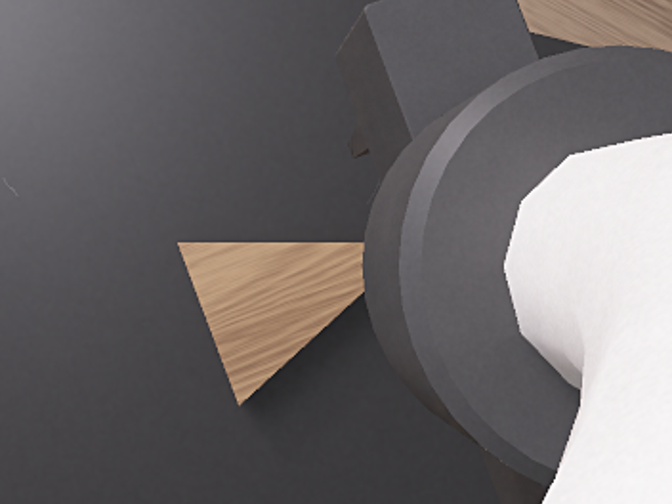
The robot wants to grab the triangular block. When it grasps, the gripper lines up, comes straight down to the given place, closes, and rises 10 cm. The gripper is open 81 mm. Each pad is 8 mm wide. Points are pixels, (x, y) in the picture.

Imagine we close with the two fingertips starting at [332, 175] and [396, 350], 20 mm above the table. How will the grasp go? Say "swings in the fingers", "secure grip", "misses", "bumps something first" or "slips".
secure grip
